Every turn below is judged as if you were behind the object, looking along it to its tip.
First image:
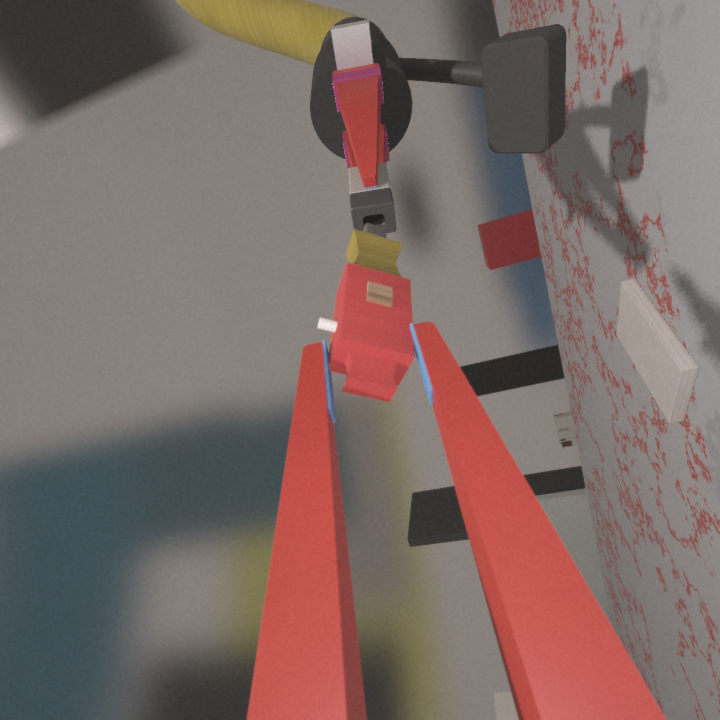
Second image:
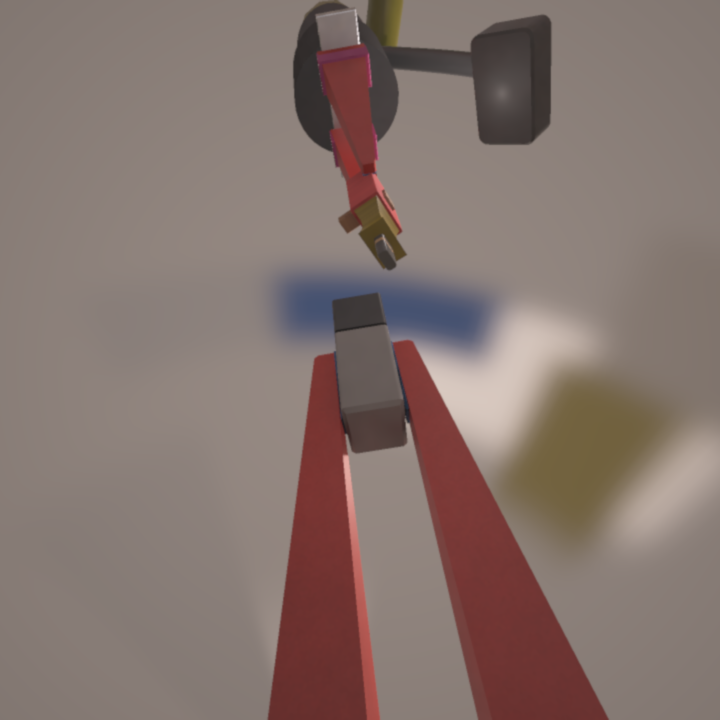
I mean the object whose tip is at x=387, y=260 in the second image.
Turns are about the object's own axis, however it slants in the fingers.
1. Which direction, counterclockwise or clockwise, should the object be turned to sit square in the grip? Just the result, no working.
Counterclockwise
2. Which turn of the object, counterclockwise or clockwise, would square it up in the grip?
Counterclockwise
